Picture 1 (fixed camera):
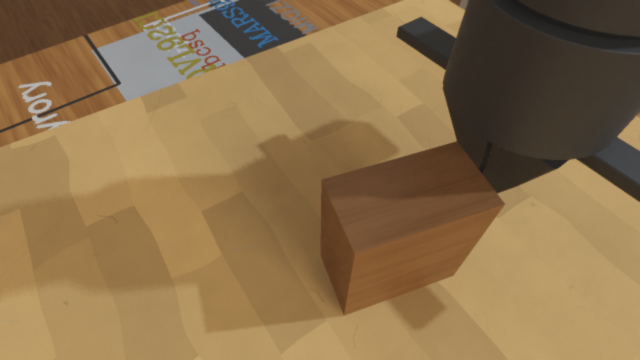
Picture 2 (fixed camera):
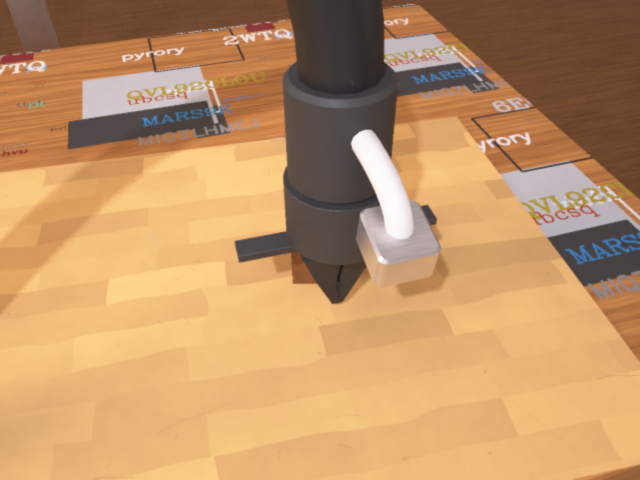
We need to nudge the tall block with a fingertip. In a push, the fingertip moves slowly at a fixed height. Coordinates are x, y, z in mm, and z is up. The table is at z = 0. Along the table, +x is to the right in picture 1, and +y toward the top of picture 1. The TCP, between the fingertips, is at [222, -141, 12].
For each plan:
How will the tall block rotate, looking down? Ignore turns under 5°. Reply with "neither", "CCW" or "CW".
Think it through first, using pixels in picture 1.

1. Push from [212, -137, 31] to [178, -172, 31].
Center of mass: [396, 234]
Path: [461, 167] to [403, 228]
The line of the push goes through the center of mass.
That leaves almost no lever to turn it.
Answer: neither
